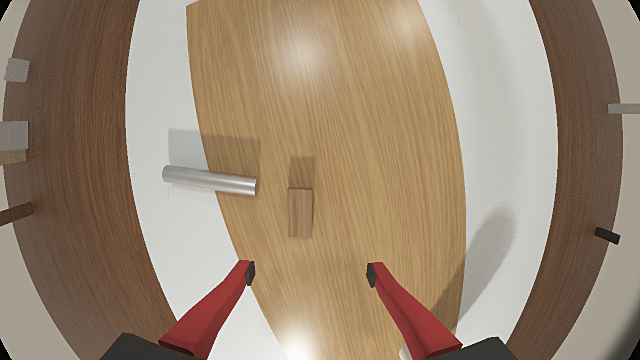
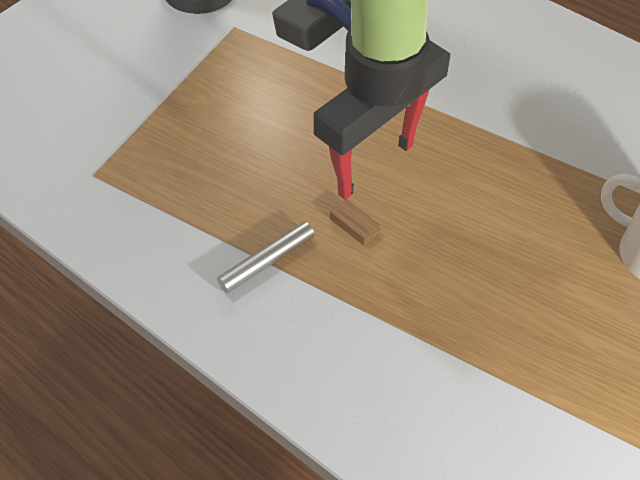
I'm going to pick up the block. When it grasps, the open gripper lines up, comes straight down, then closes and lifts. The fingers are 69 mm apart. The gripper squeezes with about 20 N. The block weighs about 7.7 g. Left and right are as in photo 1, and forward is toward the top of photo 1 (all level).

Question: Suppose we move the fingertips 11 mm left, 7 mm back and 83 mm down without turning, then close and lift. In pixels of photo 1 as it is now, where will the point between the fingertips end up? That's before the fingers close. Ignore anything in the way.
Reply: [299, 230]

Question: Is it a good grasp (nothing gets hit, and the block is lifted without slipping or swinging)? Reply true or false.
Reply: true
